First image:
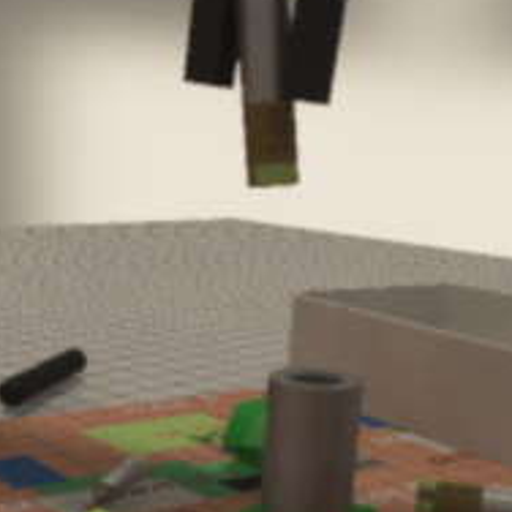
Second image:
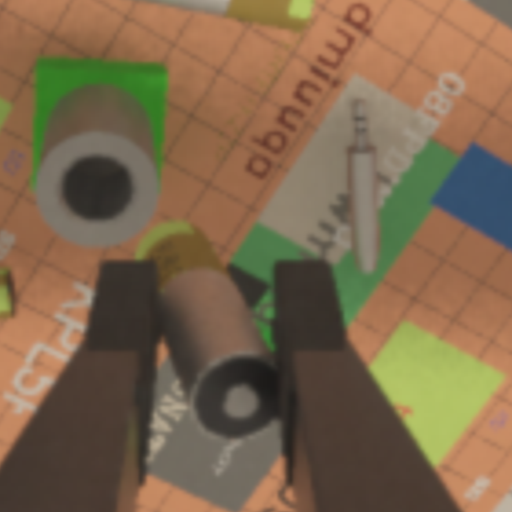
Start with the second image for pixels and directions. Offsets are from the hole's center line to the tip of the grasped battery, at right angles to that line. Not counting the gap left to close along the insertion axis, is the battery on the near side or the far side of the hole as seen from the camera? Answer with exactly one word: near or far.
near
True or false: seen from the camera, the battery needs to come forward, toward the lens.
False
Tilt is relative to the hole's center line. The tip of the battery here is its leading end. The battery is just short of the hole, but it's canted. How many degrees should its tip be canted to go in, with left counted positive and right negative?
-7°
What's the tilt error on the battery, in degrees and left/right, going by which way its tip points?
7° left
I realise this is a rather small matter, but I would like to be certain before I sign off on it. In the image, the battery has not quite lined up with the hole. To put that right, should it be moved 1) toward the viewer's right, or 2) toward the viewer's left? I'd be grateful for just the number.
2
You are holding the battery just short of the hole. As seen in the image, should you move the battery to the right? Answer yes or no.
No
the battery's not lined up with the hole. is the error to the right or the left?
to the right
